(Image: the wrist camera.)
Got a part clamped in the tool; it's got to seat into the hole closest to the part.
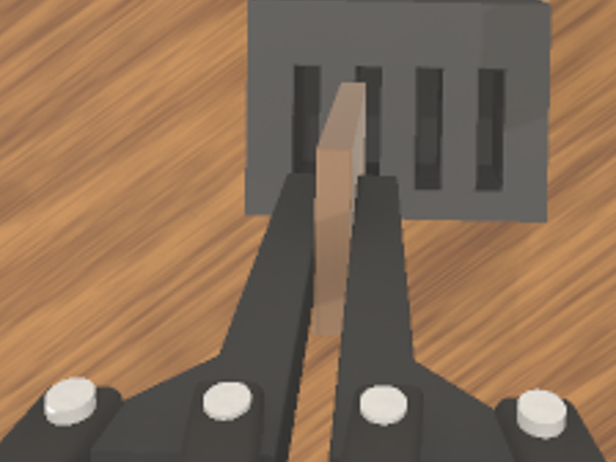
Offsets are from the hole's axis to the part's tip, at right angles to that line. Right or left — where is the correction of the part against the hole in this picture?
Right
